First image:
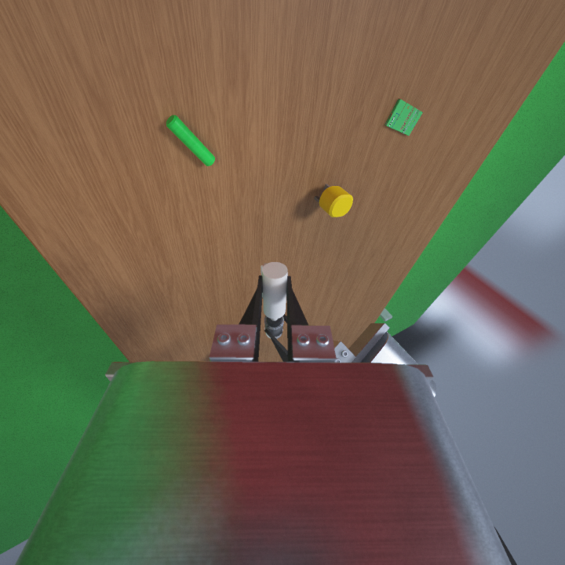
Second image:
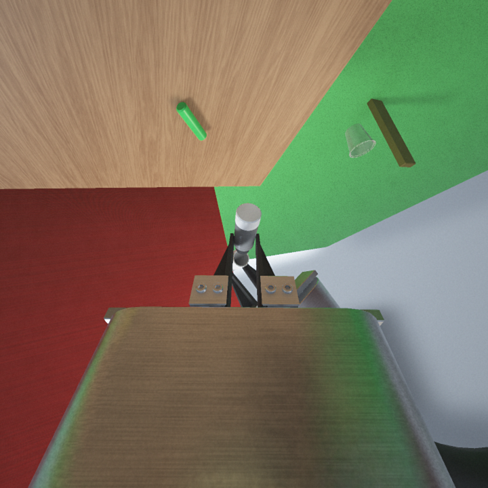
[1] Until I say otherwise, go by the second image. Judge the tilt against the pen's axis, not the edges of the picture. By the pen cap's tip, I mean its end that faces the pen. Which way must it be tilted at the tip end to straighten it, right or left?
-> left
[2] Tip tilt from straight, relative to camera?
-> 14° toward the camera.
